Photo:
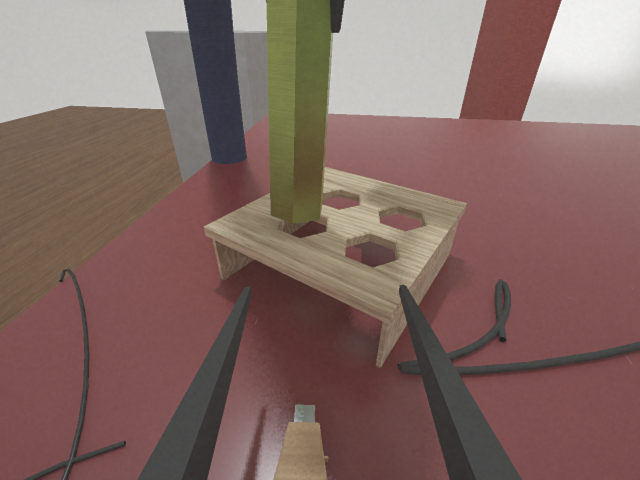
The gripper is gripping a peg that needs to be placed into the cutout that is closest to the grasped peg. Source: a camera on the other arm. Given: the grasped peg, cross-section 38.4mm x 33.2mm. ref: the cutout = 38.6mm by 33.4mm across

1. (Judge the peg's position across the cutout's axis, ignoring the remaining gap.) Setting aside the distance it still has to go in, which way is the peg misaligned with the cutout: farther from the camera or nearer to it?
Nearer

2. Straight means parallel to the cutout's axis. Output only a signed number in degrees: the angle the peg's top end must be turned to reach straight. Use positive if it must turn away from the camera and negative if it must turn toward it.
-5

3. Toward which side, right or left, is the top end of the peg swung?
right

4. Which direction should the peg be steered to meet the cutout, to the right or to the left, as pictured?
It should be steered to the right.

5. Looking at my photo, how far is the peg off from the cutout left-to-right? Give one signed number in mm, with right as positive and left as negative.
-4.4 mm

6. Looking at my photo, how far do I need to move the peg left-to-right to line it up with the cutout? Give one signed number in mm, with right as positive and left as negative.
+4.4 mm
